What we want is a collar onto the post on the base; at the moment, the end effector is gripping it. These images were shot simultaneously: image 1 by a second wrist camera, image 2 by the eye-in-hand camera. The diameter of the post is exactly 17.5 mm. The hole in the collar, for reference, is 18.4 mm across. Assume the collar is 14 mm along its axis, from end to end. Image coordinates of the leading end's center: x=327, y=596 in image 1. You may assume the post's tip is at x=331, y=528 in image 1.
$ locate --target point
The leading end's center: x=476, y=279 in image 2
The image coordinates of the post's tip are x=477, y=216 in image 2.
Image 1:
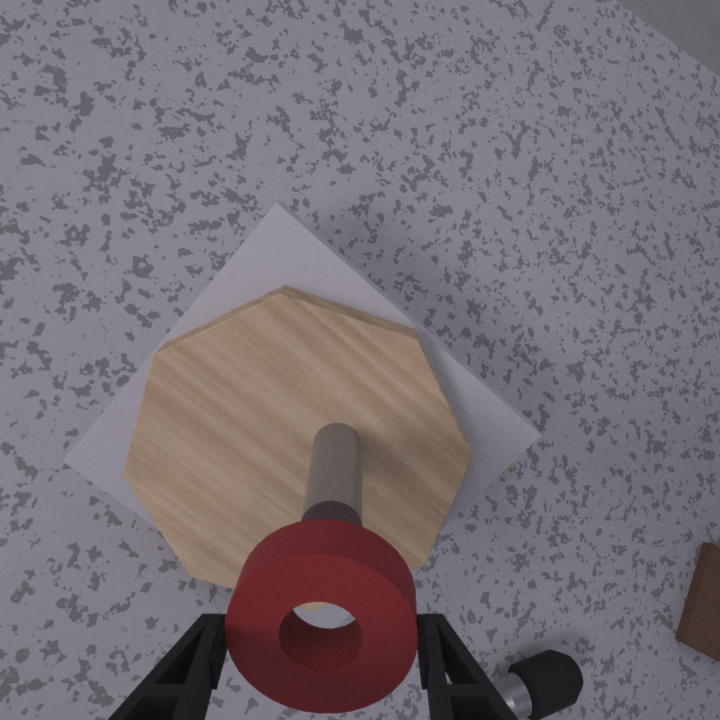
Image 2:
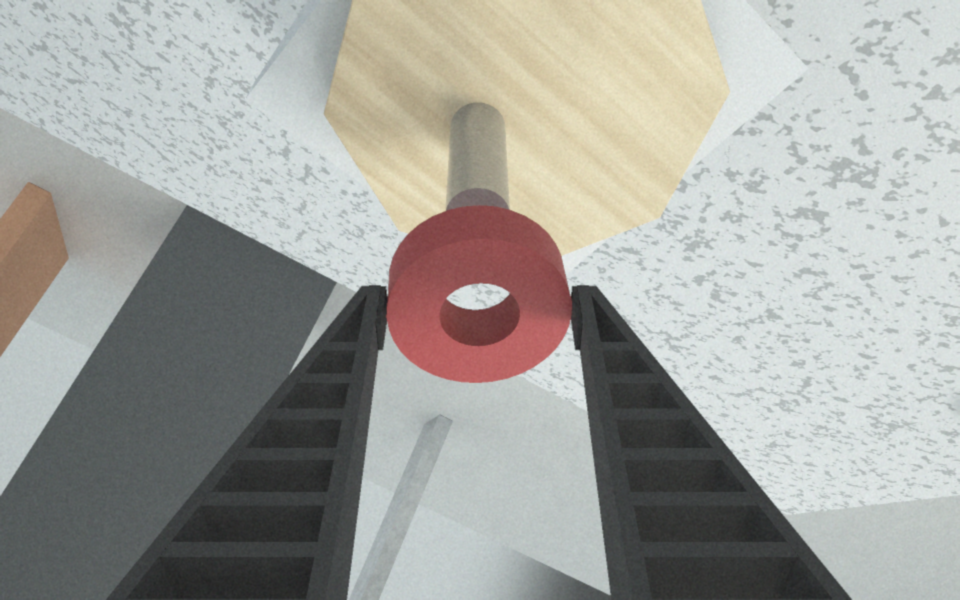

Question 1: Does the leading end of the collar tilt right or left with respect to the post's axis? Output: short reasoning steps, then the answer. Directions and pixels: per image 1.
Leading end at x=327, y=596
10 mm back along its center line: x=322, y=625
If it were straight, that would be at x=324, y=625
The difference has a component of 2.5 px left
At about 4.5 px/mm, that's 2.5 / 4.5 = 0.6 mm
Its rear end leans asin(0.6 / 10) = 3° that way, so its leading end points right
So: Right
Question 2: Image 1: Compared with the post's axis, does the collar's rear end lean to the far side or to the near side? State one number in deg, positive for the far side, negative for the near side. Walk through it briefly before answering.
Leading end at x=327, y=596
10 mm back along its center line: x=322, y=625
If it were straight, that would be at x=324, y=625
The difference has a component of 0.2 px to the near side
At about 3.69 px/mm, that's 0.2 / 3.69 = 0.1 mm
Its rear end leans asin(0.1 / 10) = 1° that way, so its leading end points to the far side
So: -1
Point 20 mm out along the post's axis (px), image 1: x=327, y=573
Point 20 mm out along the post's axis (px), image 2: x=477, y=259
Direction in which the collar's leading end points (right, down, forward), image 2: [-0.05, -0.62, 0.78]
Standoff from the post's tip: 28.6 mm
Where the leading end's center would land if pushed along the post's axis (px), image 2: x=476, y=216
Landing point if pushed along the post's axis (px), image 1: x=331, y=528
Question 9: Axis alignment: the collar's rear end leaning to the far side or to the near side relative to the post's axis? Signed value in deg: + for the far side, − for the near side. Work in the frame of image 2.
1
